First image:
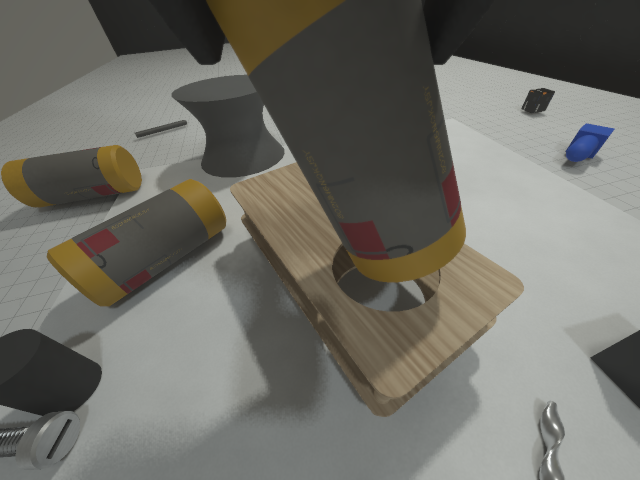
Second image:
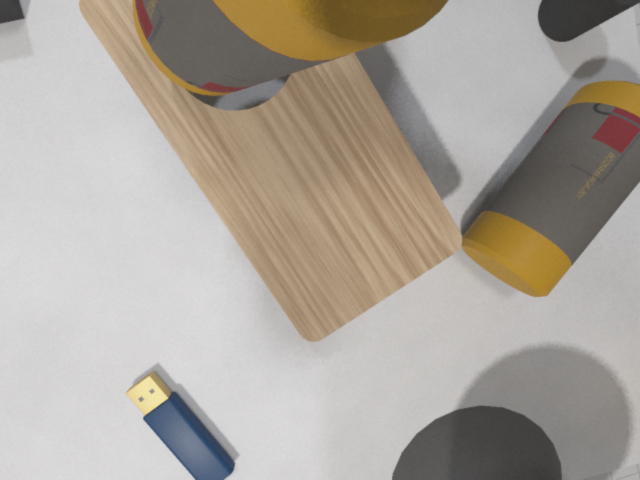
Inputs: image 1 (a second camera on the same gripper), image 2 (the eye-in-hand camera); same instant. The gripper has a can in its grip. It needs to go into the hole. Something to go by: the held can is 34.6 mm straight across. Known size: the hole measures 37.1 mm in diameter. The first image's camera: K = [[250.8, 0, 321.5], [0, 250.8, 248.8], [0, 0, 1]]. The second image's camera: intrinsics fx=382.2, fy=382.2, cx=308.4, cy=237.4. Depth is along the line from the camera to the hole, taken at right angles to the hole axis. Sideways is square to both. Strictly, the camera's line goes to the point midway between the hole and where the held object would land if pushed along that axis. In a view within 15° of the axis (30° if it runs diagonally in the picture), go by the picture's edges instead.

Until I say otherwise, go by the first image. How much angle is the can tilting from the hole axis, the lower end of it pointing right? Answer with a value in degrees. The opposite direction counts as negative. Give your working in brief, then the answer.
Lower end at (405, 244)
50 mm back along its center line: (340, 76)
If it were straight, that would be at (455, 45)
The difference has a component of 109.9 px left
At about 5.17 px/mm, that's 109.9 / 5.17 = 21.3 mm
Its tail end leans asin(21.3 / 50) = 25° that way, so its lower end points right
So: 25
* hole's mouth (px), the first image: (384, 264)
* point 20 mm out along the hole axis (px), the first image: (392, 220)
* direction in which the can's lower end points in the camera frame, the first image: [0.45, 0.72, 0.53]
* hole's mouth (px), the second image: (232, 44)
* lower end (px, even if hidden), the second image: (205, 25)
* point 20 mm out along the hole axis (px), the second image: (220, 10)
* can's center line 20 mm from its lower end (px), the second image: (226, 2)
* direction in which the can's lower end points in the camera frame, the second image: [-0.45, -0.23, 0.86]
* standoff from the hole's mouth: 10.3 mm
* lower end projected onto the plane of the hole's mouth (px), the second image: (213, 41)
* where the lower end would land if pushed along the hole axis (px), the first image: (400, 265)

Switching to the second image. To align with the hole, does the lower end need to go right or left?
right
